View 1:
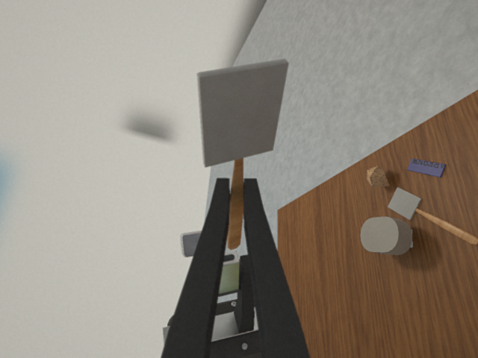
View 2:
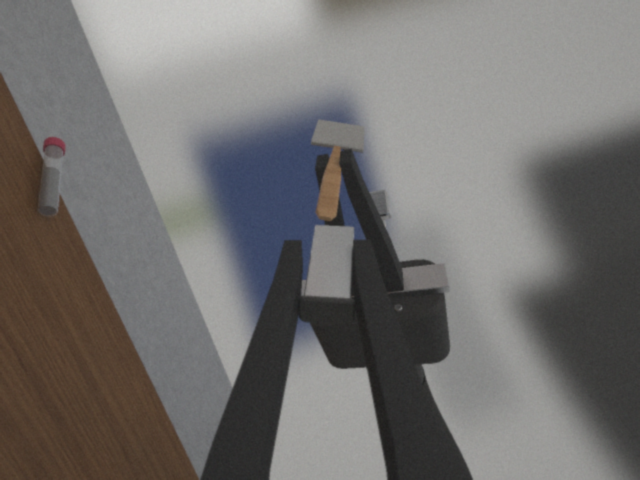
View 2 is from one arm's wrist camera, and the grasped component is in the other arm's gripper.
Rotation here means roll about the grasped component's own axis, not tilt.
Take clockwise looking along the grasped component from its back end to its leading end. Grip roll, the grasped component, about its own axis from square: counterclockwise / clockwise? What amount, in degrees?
Counterclockwise, 22°
